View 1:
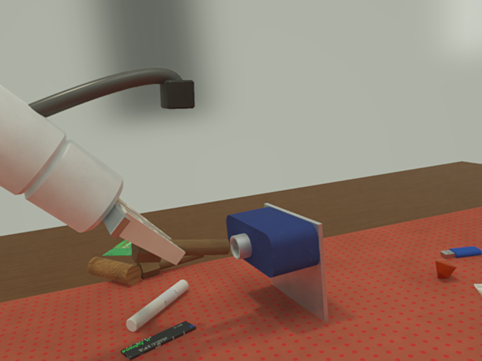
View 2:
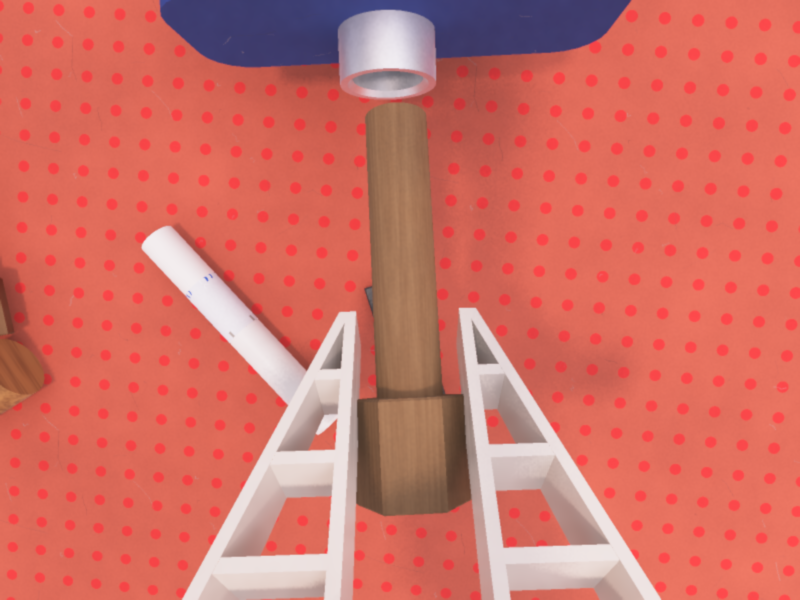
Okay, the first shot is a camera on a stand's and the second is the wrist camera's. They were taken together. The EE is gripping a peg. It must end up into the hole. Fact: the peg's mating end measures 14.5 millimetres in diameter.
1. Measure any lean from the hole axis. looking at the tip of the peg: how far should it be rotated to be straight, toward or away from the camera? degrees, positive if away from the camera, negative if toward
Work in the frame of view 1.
-6°

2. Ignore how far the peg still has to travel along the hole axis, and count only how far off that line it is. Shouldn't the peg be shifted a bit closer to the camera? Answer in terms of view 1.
No

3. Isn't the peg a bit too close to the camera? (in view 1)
Yes

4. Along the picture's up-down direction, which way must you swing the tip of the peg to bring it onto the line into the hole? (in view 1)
Upward

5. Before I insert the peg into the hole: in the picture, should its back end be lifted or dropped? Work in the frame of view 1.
Dropped

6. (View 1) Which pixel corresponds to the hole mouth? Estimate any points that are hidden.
[234, 247]

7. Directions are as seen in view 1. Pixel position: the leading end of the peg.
[226, 246]

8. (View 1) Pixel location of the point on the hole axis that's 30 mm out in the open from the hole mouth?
[205, 254]

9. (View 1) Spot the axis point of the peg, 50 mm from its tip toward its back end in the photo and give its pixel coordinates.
[175, 247]

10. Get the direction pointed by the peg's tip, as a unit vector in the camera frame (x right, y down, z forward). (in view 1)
[0.90, 0.05, 0.44]

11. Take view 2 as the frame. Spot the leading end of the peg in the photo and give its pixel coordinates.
[395, 118]

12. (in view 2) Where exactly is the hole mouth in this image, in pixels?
[388, 85]

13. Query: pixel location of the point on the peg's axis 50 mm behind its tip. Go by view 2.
[406, 328]

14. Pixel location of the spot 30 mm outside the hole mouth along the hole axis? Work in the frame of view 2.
[392, 210]

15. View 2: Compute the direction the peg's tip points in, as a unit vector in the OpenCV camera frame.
[-0.05, -0.99, 0.15]

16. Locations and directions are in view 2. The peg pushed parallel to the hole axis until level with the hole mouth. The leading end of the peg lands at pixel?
[394, 80]

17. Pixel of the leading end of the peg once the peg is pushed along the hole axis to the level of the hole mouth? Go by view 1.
[235, 244]

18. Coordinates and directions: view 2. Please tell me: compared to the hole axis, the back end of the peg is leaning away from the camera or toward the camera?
toward

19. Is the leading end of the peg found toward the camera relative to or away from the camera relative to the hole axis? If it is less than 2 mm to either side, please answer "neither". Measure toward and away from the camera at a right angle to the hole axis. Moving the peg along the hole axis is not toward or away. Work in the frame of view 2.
toward

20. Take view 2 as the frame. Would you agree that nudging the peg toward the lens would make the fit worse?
Yes
